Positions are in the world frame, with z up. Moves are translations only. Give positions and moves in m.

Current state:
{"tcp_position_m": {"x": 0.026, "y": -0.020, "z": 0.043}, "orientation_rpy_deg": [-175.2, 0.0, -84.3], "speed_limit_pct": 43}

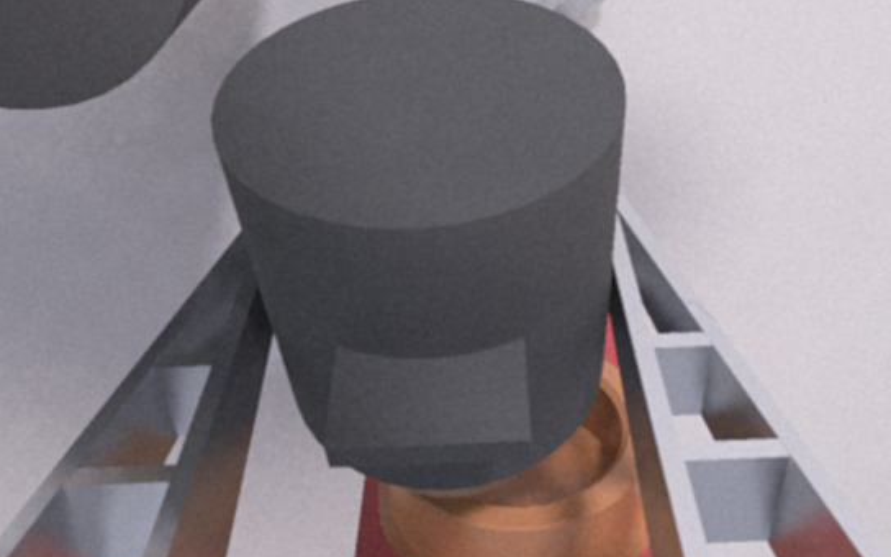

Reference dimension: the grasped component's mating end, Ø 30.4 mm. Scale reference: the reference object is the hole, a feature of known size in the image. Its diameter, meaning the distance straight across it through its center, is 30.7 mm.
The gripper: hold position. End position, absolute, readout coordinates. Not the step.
{"x": 0.026, "y": -0.020, "z": 0.043}

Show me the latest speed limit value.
43%
